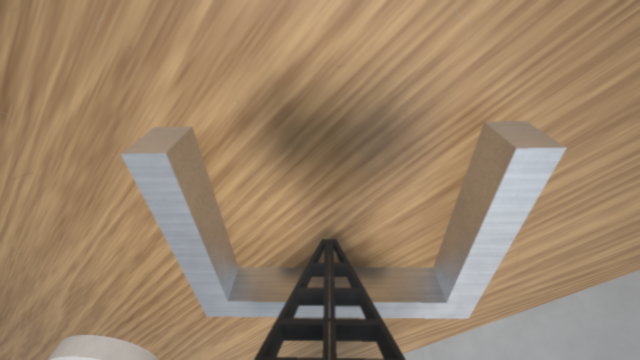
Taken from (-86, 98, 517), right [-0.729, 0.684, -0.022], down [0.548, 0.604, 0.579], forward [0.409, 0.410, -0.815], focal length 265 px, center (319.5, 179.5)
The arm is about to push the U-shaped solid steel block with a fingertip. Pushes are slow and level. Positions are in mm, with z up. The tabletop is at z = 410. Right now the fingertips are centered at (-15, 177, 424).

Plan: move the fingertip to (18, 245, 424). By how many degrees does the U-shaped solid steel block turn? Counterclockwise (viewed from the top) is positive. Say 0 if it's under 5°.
0
